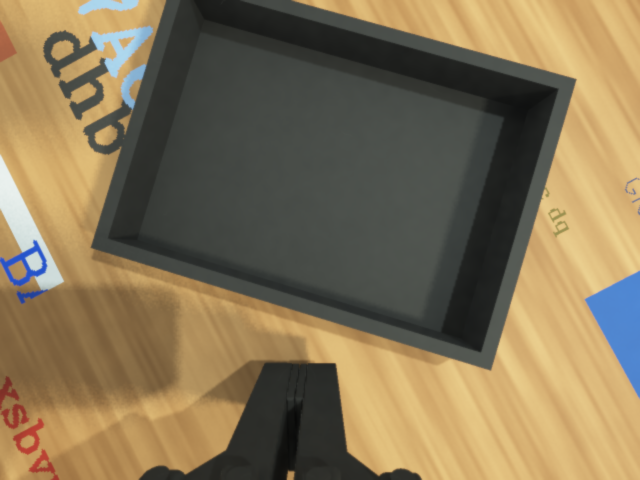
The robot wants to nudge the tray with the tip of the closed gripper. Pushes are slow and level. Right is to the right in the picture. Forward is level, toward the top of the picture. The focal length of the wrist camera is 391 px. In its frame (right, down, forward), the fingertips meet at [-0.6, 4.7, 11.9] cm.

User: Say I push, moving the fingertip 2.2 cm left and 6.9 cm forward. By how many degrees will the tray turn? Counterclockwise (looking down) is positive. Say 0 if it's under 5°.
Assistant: -31
